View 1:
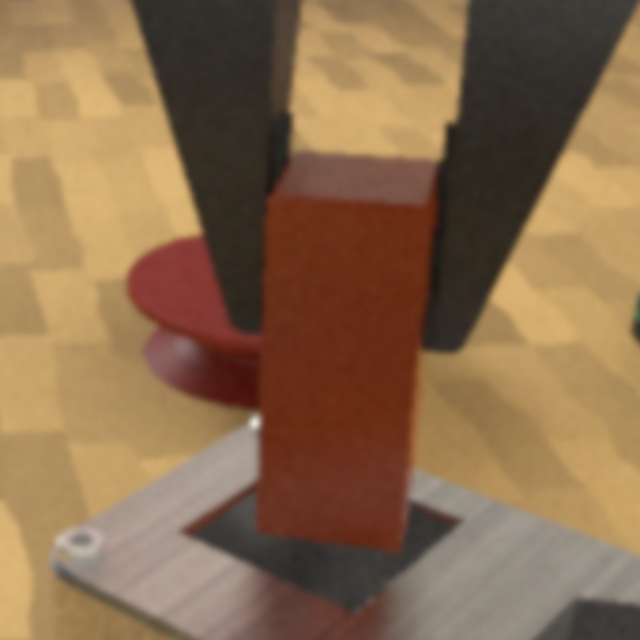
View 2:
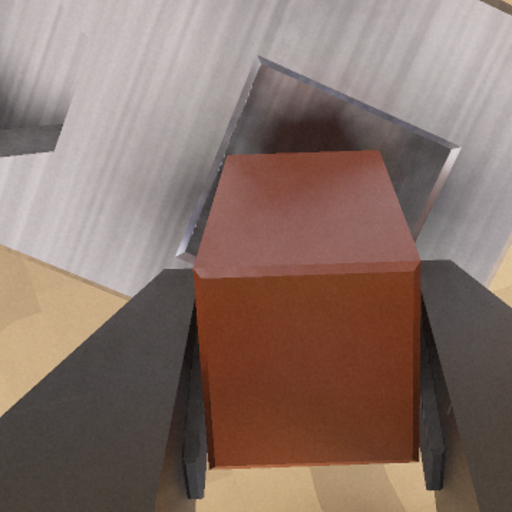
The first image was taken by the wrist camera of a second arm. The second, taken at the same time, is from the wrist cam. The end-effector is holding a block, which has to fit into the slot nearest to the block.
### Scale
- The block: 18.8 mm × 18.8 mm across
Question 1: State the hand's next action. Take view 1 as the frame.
Turn the block 25.4 degrees clockwise, as seen from its tail end. Then guide it straight in.
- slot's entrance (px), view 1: (322, 526)
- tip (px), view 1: (336, 509)
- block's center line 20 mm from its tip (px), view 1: (345, 375)
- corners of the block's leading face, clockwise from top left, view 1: (282, 470), (407, 485), (395, 552), (260, 534)
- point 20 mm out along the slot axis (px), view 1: (334, 394)
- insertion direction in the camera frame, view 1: [0.00, 0.88, 0.48]
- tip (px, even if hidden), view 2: (305, 225)
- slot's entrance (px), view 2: (315, 203)
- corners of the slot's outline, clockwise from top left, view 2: (260, 64), (452, 150), (365, 329), (183, 253)
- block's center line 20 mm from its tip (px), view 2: (307, 274)
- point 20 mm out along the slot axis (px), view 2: (315, 246)
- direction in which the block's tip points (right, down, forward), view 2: [-0.02, -0.37, 0.93]
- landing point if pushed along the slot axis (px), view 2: (305, 222)
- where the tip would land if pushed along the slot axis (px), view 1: (335, 518)
